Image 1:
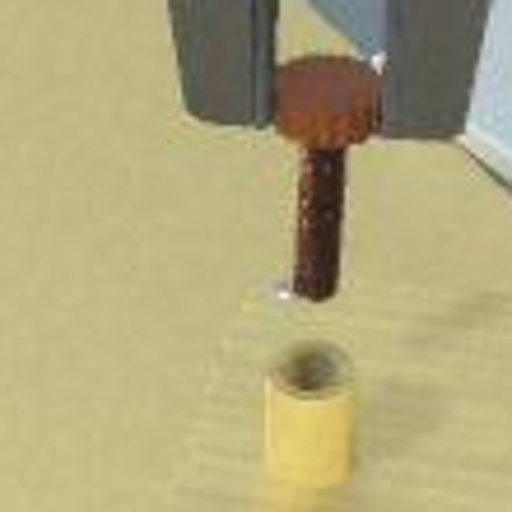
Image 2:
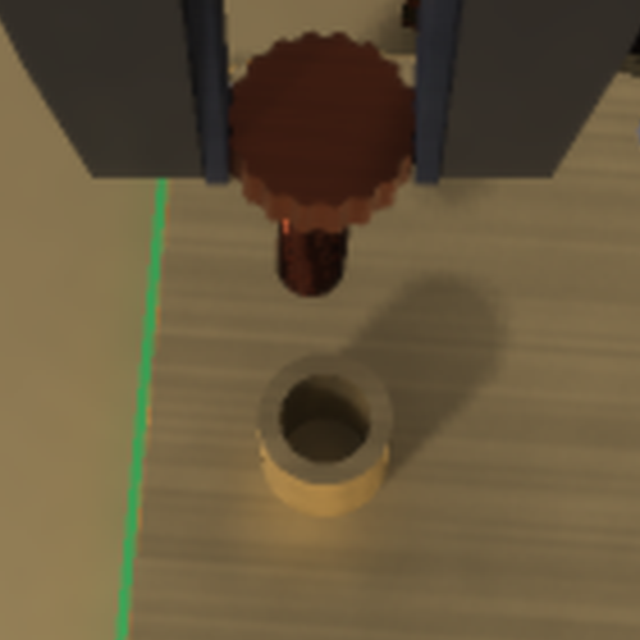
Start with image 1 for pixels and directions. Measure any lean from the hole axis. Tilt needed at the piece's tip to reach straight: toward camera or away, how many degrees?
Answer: Away, 5°

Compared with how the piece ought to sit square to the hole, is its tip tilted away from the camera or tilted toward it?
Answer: Toward it

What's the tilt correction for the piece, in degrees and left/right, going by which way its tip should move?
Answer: 3° right

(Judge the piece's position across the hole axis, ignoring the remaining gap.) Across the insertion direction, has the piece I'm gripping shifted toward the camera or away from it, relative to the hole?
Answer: It has shifted away from the camera.

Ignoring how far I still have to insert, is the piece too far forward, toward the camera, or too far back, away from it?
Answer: It's too far back.

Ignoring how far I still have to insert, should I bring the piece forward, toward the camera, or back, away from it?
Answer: I should bring it forward.
